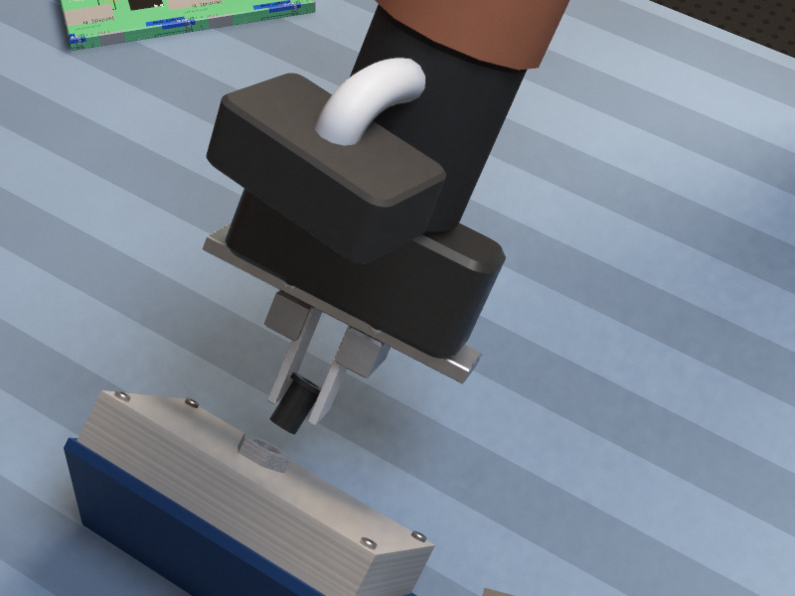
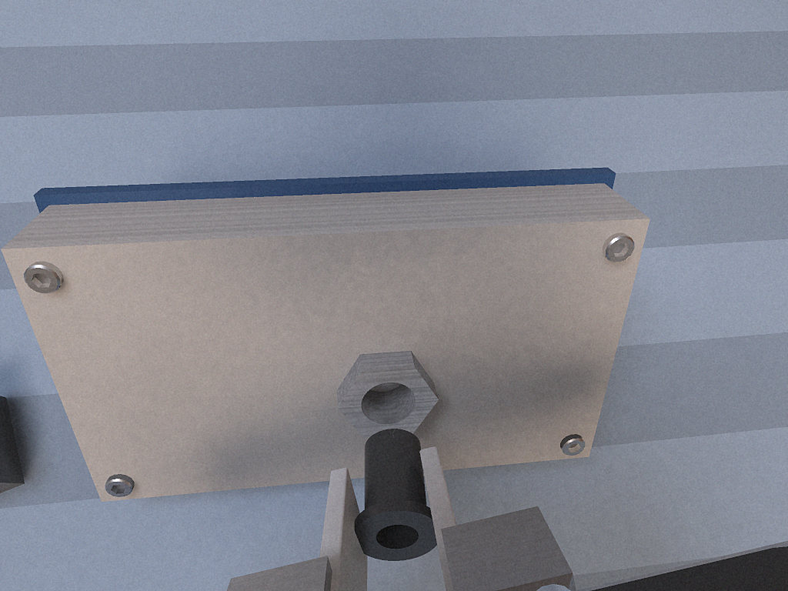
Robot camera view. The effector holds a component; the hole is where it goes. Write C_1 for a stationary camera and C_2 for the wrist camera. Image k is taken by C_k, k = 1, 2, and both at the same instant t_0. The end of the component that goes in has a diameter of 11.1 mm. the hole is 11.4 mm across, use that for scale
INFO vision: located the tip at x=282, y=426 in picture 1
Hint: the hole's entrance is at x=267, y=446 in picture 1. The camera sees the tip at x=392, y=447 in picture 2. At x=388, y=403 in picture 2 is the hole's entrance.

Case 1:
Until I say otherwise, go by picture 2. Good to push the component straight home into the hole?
No. Swing the component's back end 5° to the right and 4° nearer to the camera, pivoting on its tip. Move the component 1 mm to the right and 4 mm nearer to the camera. Then slide it straight in.
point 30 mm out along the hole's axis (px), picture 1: x=304, y=372
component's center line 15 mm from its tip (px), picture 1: x=304, y=391
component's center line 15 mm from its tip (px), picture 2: x=396, y=515
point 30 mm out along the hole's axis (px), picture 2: x=409, y=529
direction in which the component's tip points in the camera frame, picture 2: [-0.04, -0.58, 0.82]
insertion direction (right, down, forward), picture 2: [-0.12, -0.51, 0.85]
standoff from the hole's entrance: 8 mm
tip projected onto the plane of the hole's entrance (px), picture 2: x=388, y=418
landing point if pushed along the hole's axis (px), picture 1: x=272, y=447
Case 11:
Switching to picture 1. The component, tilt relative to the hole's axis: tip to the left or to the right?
left
